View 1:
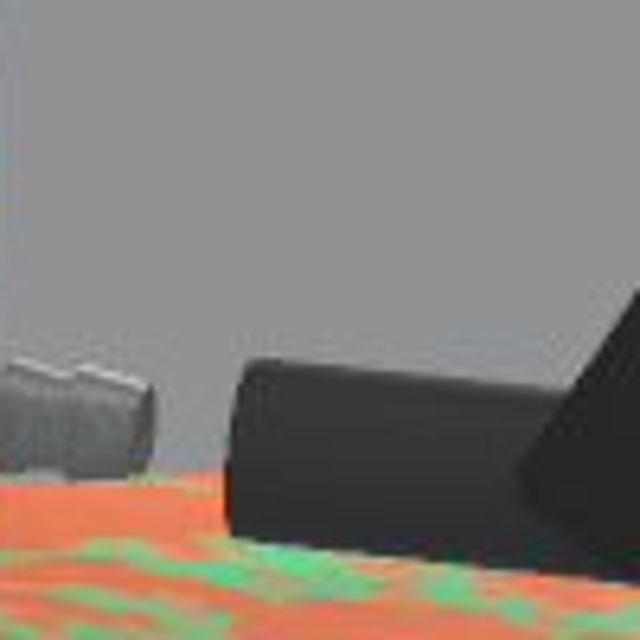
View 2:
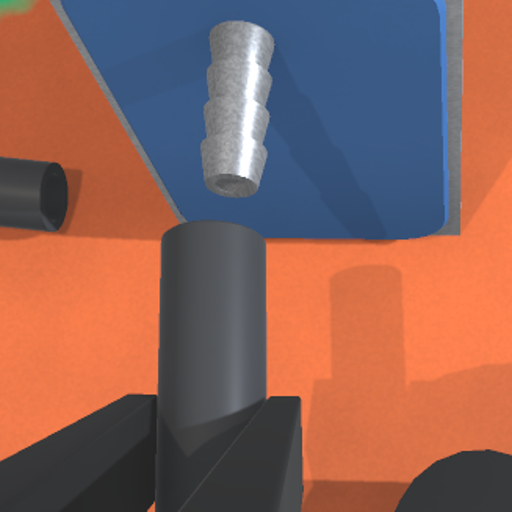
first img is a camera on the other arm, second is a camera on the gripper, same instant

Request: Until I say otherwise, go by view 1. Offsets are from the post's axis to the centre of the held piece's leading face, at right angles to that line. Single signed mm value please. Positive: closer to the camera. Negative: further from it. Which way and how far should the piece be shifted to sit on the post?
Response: -1.6

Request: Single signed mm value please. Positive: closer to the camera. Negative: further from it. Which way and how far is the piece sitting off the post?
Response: 1.6

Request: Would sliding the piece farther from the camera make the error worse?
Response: No

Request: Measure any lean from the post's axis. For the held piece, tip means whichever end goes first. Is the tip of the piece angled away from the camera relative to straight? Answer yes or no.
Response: no

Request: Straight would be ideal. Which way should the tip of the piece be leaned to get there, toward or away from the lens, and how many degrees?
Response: Away from the lens, 4°

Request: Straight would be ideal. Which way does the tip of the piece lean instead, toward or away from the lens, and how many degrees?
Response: Toward the lens, 4°
